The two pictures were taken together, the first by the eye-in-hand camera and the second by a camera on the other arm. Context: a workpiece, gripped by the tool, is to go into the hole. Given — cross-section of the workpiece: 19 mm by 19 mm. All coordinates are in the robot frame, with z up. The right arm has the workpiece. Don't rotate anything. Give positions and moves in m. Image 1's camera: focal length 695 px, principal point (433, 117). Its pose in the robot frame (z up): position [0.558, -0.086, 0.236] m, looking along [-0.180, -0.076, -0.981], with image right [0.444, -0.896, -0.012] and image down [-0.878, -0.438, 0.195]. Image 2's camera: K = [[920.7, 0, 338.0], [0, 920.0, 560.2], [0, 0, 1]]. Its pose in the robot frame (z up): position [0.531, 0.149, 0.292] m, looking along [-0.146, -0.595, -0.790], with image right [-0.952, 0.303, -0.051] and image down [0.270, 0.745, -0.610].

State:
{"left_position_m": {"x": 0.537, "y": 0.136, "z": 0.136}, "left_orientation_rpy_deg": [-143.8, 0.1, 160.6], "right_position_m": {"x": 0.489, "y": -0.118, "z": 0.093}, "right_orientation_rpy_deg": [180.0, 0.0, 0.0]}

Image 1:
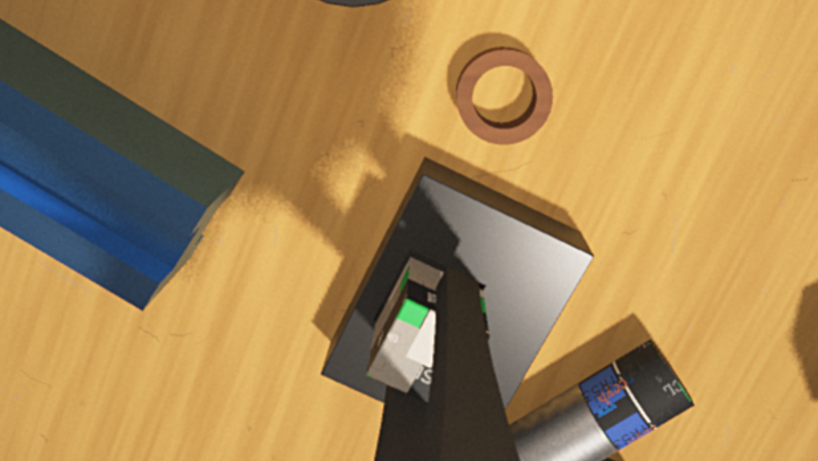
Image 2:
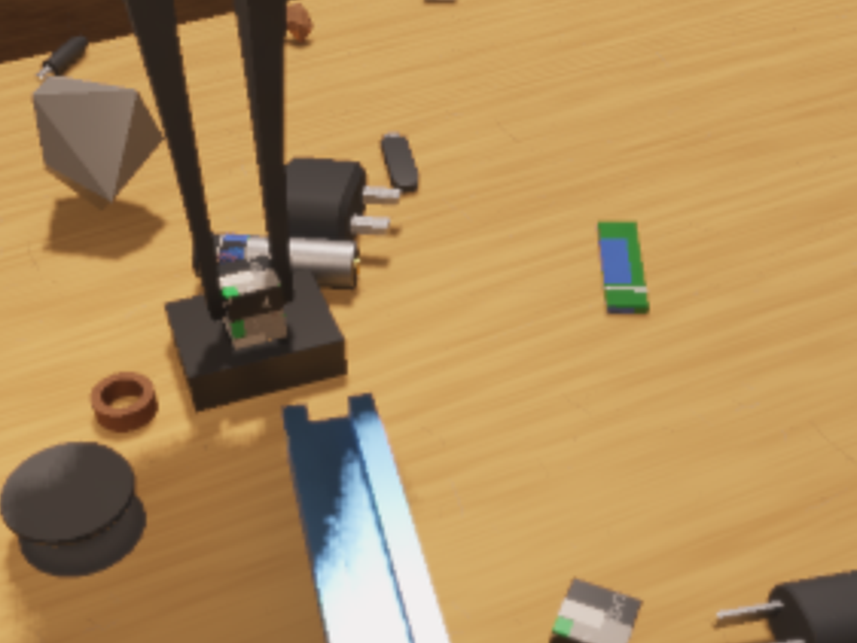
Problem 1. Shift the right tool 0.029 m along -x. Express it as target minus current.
{"x": -0.029, "y": 0.000, "z": 0.000}
